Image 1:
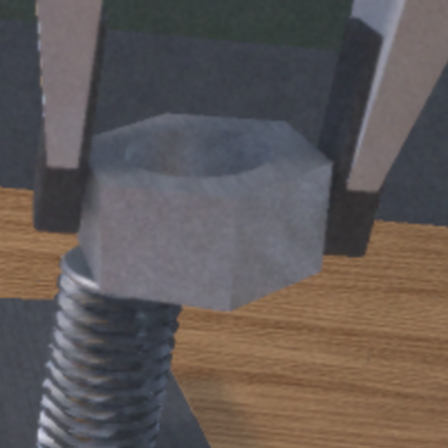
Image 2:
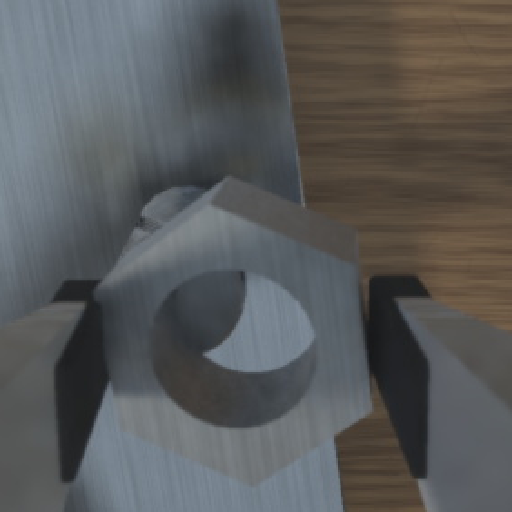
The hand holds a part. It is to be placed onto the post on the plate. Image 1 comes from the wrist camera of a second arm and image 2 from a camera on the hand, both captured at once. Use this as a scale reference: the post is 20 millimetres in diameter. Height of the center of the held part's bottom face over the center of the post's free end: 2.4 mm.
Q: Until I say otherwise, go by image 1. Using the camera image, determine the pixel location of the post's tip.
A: [123, 264]
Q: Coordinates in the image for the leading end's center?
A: [193, 257]
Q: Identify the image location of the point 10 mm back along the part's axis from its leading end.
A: [195, 196]
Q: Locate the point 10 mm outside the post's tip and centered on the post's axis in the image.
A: [133, 204]
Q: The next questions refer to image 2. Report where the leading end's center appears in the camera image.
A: [248, 303]
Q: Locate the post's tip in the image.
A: [177, 296]
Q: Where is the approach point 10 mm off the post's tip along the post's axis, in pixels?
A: [172, 320]
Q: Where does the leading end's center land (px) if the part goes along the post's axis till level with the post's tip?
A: [248, 298]
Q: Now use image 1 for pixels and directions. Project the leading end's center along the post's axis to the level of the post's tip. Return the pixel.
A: [190, 271]
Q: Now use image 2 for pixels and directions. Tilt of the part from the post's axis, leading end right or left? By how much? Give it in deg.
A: 8° right
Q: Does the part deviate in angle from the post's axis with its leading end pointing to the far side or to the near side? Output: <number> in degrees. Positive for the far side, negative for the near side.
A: -2
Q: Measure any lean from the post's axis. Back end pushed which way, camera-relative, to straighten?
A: Toward the camera.
